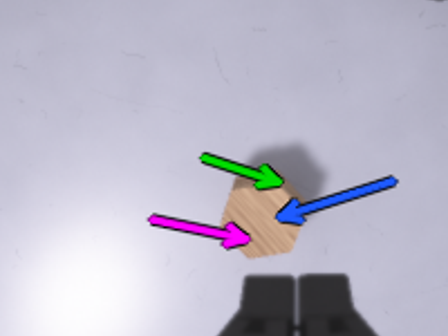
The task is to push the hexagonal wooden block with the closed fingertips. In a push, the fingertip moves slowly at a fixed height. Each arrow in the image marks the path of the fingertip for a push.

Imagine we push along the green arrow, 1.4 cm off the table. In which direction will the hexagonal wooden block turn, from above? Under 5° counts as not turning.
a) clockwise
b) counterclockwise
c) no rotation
a
